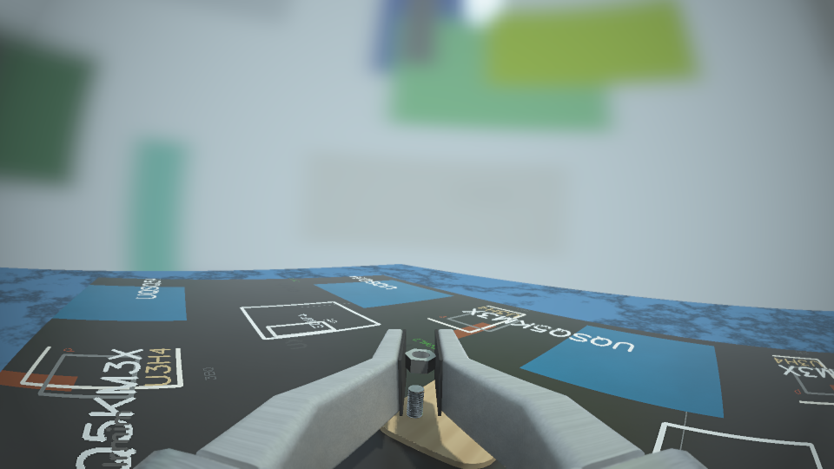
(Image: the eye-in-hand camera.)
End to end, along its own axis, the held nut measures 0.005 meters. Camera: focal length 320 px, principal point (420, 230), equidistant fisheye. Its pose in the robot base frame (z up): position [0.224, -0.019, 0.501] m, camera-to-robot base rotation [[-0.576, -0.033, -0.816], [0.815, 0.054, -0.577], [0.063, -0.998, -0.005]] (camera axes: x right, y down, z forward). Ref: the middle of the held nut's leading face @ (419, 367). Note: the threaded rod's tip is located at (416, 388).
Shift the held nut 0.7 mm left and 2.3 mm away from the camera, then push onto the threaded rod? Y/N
Yes. It's already straight, so go ahead.

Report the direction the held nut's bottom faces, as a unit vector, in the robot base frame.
[-0.01, -0.01, -1.00]

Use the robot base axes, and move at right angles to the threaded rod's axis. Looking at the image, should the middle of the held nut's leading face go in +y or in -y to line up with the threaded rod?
-y

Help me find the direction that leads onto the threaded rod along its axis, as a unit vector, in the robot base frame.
[0.00, 0.00, -1.00]

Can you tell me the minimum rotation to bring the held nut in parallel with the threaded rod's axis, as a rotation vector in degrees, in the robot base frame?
[0, -1, 0]

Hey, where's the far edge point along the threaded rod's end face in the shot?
(416, 384)

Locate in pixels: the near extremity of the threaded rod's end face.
(416, 392)

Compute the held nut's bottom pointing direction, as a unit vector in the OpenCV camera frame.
[-0.06, 1.00, 0.02]

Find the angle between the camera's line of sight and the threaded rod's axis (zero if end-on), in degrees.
61°

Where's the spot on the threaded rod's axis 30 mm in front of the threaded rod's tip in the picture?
(421, 309)

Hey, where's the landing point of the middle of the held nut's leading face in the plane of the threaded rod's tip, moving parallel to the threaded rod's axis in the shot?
(418, 391)

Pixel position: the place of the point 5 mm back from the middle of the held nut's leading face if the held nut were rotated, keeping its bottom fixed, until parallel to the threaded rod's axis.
(420, 354)
